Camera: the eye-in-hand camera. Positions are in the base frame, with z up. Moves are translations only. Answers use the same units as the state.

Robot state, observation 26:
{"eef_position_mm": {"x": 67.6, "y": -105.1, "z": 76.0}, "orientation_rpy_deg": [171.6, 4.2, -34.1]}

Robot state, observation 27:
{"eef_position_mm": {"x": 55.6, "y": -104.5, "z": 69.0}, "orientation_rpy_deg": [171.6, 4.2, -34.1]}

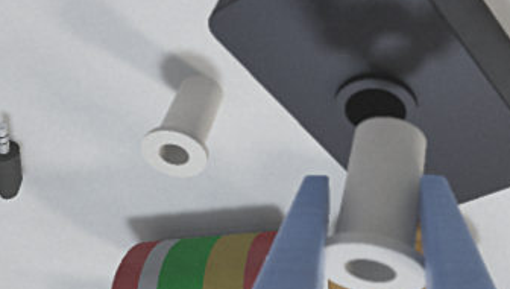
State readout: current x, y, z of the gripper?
{"x": 55.6, "y": -104.5, "z": 69.0}

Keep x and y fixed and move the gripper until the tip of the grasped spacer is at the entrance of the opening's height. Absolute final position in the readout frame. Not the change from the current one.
{"x": 55.6, "y": -104.5, "z": 51.8}
